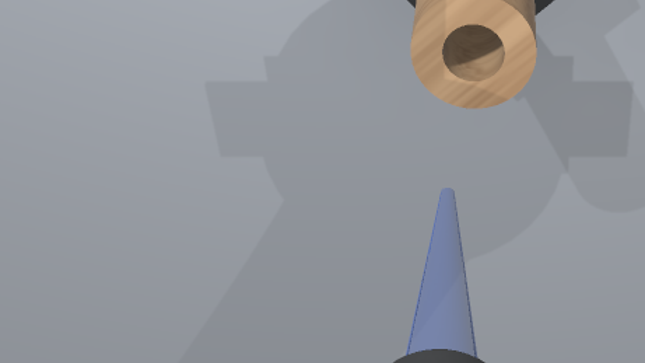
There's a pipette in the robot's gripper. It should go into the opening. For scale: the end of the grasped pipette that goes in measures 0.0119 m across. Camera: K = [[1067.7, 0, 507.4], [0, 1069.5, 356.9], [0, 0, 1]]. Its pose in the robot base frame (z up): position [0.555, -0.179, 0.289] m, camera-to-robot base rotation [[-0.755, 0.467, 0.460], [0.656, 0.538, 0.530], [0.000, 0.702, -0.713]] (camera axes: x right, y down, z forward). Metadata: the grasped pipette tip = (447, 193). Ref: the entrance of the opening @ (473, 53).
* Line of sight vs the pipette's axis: 40°
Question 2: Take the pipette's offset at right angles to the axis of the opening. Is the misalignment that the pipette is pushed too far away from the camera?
Yes
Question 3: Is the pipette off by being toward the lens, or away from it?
Away from the lens, 3.6 mm.
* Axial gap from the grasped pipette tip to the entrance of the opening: 41.9 mm
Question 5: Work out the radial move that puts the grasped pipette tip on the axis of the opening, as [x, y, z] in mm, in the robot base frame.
[-4.9, -0.2, 0.0]
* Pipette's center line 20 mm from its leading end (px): (444, 275)
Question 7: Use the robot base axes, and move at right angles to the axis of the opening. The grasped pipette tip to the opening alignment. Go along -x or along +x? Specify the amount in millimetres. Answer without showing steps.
4.9 mm -x
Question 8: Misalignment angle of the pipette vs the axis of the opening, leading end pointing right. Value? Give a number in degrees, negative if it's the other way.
-1
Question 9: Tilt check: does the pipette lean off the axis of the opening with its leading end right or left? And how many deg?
1° left
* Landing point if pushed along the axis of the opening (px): (456, 68)
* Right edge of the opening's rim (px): (504, 55)
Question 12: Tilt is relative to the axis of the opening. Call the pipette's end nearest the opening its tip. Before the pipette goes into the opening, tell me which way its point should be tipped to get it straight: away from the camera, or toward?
Away
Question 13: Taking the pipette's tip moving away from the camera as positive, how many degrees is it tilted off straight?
-4°
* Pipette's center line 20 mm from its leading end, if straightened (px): (442, 267)
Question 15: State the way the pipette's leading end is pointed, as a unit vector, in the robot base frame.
[-0.04, -0.07, -1.00]
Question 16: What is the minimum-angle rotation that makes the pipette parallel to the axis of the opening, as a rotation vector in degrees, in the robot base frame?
[4, -2, 0]
